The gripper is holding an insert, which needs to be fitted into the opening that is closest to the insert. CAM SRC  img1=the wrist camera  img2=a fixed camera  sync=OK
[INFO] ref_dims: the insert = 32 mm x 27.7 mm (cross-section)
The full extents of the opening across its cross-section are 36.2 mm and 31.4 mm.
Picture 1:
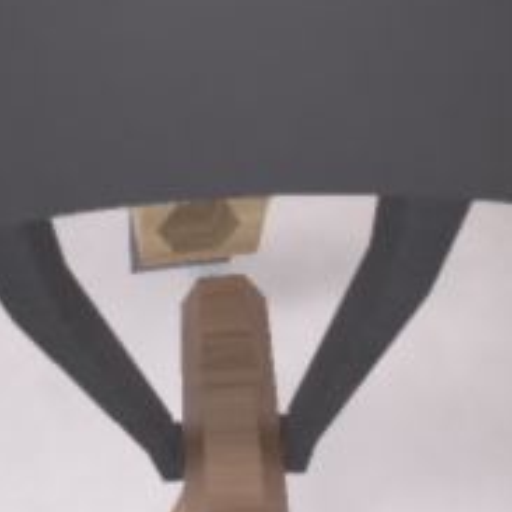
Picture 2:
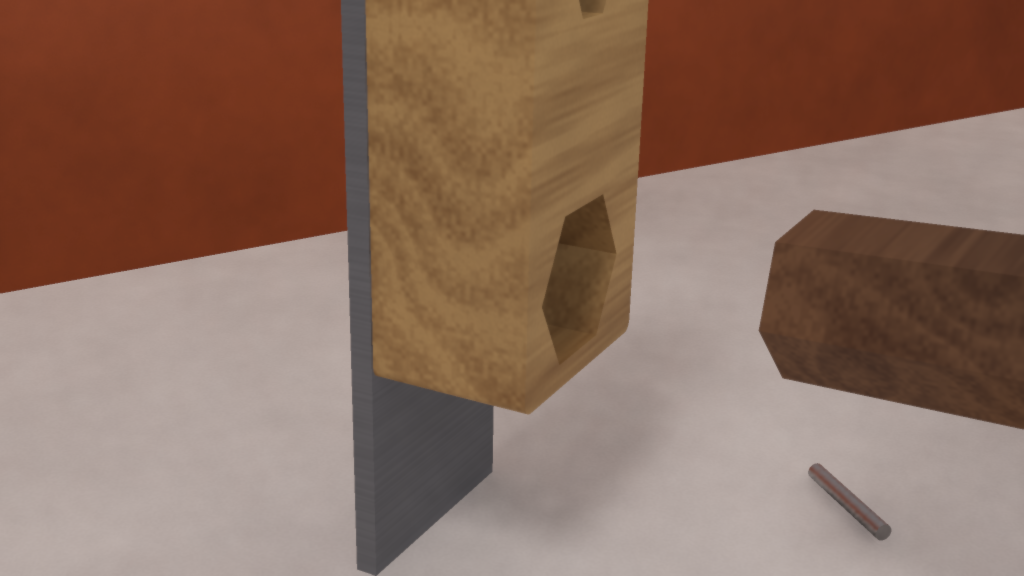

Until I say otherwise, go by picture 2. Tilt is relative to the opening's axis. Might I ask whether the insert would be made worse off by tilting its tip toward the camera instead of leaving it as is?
No
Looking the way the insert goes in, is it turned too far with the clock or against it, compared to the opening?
Against it
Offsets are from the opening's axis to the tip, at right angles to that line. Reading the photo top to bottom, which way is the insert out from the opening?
Toward the top
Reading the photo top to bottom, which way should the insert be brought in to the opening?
Toward the bottom
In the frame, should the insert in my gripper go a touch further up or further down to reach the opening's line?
down
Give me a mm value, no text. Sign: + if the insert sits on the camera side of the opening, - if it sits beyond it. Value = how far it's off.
1.7
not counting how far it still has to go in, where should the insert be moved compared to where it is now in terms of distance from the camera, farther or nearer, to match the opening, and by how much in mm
farther, 1.7 mm
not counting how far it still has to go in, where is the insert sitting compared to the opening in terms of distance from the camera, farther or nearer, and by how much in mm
nearer, 1.7 mm
